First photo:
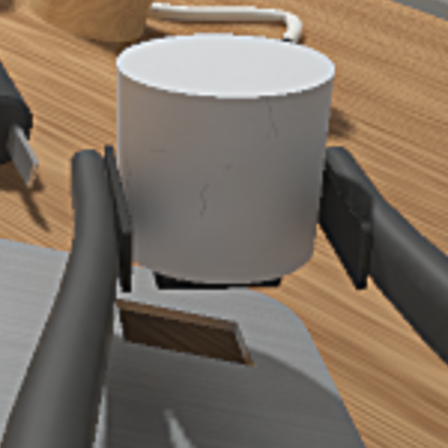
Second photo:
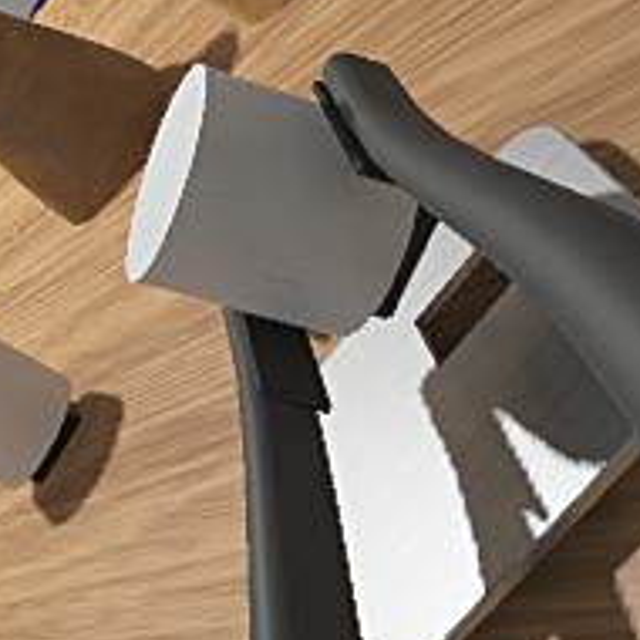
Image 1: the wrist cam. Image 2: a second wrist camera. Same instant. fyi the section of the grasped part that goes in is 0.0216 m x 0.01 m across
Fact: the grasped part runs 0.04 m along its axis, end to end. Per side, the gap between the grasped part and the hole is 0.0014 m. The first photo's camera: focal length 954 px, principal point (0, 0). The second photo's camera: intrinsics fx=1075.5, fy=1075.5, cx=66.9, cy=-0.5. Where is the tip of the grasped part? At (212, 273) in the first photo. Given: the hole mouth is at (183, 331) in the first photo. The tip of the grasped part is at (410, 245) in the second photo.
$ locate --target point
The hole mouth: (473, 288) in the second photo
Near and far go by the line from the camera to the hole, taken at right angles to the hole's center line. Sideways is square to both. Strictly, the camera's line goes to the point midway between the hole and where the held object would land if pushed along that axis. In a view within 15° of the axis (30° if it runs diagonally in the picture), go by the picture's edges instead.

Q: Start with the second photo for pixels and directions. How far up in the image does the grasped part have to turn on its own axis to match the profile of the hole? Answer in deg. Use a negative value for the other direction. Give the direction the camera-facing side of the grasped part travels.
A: 1
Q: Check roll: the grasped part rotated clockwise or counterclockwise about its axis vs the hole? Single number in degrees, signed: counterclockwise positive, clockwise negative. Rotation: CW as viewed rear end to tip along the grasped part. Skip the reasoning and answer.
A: -1
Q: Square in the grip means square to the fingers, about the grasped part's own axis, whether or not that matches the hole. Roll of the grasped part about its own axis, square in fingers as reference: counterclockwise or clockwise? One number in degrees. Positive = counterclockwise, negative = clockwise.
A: 0
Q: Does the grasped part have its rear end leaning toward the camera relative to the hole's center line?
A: No
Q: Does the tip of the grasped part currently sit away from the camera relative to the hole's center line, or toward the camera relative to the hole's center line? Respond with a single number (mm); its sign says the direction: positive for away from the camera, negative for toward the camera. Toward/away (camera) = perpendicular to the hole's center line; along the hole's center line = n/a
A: -1.4
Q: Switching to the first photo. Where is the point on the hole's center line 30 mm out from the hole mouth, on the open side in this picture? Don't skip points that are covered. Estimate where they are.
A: (233, 189)
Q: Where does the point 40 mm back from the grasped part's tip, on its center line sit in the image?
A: (224, 64)
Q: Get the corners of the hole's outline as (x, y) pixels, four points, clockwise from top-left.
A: (114, 297), (237, 322), (255, 367), (124, 341)
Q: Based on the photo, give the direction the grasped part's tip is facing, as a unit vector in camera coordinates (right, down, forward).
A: [0.02, 0.95, 0.31]
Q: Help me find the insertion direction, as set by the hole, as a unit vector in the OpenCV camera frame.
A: [-0.24, 0.92, 0.30]
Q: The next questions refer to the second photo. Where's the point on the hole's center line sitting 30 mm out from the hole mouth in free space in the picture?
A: (320, 195)
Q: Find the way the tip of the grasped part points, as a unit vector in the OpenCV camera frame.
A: [0.95, 0.29, 0.09]
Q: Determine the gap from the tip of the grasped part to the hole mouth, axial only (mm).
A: 13.8 mm
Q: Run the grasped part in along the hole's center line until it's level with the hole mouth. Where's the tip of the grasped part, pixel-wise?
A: (479, 288)
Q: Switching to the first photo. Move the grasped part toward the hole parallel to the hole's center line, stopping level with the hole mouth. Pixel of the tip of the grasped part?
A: (189, 336)
